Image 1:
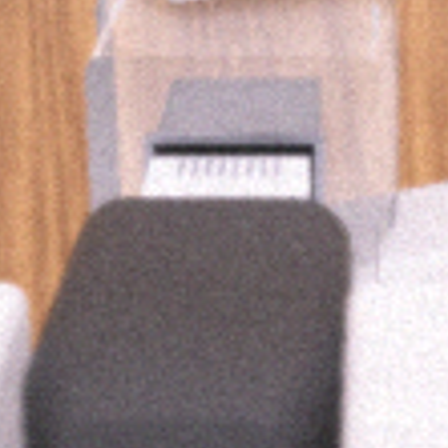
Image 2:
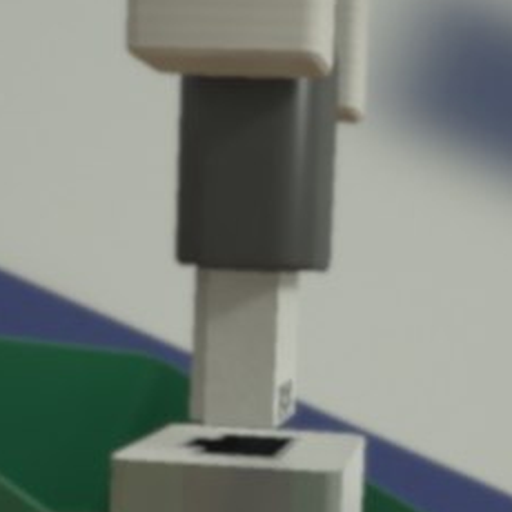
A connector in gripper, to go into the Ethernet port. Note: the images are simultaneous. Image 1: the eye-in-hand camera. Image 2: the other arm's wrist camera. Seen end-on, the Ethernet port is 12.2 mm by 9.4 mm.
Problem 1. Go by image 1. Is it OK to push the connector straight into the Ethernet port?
Yes. It's lined up and straight, so guide it straight in.
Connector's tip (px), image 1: (232, 198)
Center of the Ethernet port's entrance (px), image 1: (234, 187)
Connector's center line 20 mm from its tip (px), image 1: (209, 316)
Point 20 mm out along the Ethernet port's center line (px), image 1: (212, 301)
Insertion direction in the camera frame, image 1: [0.00, -0.30, 0.95]
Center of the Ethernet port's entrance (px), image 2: (248, 445)
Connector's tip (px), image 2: (250, 420)
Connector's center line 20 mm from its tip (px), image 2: (258, 217)
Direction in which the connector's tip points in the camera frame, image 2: [-0.05, 0.99, 0.09]
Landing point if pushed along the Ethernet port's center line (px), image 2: (250, 445)
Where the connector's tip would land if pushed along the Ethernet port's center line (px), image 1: (234, 185)
